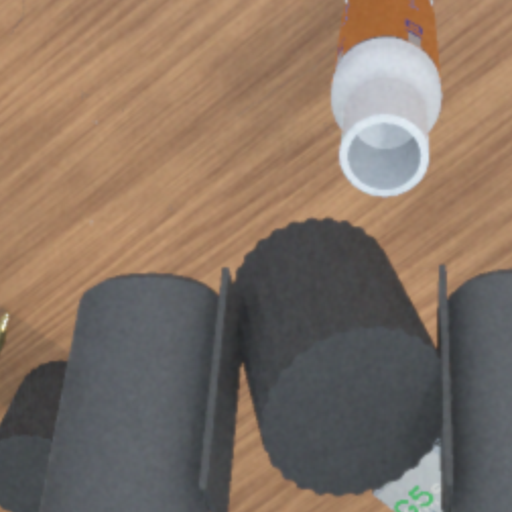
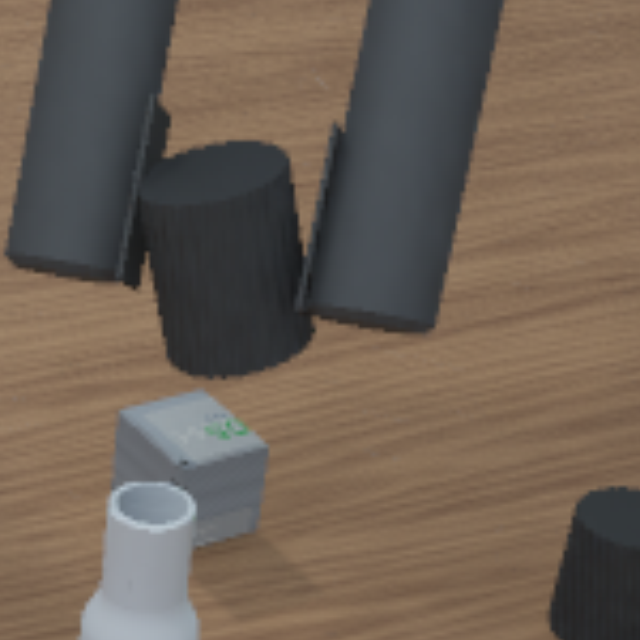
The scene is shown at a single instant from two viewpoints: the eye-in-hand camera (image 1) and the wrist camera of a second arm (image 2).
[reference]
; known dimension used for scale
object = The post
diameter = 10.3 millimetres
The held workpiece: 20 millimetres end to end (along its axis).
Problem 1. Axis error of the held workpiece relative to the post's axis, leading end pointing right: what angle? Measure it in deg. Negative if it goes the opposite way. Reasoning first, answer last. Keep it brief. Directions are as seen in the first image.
Leading end at (312, 292)
10 mm back along its center line: (333, 347)
If it were straight, that would be at (304, 351)
The difference has a component of 28.9 px right
At about 10.96 px/mm, that's 28.9 / 10.96 = 2.6 mm
Its rear end leans asin(2.6 / 10) = 15° that way, so its leading end points left
Answer: -15
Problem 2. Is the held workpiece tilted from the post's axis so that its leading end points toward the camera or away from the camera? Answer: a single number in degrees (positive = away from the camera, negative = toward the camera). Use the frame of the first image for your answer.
2
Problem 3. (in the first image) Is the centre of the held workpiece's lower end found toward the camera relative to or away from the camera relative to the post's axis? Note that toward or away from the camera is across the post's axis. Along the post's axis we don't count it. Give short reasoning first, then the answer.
The first image: leading end at (312, 292), post at (384, 156)
The second image: leading end at (240, 342), post at (152, 504)
Let g be the gap along the axis, d the offset away from the first image's camera, and s the offset to the right in the first image
s ≈ -6.4 mm
In the first image it looks 13.6 mm out along the axis: 0.42 g + 0.9 d + 0.05 s = 13.6
In the second image it looks 18.6 mm out along the axis: 0.84 g + 0.52 d + 0.15 s = 18.6
Solving: g = 19.3 mm, d = 6.5 mm
Answer: Away
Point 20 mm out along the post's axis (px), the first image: (381, 244)
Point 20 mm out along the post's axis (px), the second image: (168, 350)
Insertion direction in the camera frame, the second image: [-0.03, 0.77, 0.63]
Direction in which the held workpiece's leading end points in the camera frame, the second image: [0.23, 0.79, 0.56]
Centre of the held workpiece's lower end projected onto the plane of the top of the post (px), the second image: (221, 490)
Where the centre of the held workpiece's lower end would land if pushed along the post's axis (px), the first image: (324, 202)
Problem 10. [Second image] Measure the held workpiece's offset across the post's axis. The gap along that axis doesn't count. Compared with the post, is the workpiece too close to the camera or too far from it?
Too far
